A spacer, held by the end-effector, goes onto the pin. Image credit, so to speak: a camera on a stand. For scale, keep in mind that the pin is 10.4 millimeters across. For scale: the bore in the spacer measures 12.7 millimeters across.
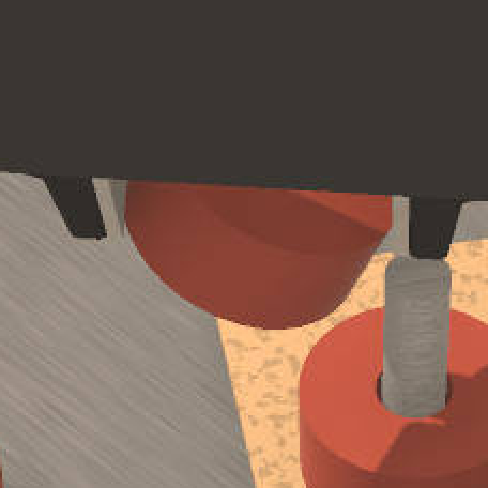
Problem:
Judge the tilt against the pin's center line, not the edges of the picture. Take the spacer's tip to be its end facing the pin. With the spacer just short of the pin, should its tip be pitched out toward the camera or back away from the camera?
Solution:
Out toward the camera
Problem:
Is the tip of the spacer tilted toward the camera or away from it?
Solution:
away
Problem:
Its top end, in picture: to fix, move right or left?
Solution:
left
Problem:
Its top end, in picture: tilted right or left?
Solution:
right
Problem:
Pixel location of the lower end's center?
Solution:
x=241, y=229
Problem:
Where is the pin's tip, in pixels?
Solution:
x=418, y=274
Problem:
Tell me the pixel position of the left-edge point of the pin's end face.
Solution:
x=384, y=274
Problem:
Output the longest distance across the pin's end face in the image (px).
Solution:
67
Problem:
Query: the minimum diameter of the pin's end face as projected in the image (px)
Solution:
48
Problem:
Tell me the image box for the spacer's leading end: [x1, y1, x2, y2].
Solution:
[121, 132, 357, 330]
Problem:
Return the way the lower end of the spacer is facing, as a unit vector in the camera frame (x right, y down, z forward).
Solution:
[-0.39, 0.51, 0.77]
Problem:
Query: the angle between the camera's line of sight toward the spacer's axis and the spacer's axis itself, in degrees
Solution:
45.7
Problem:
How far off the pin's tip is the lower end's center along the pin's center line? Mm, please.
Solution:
9 mm
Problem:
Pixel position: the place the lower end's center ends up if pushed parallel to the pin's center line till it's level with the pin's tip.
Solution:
x=243, y=272
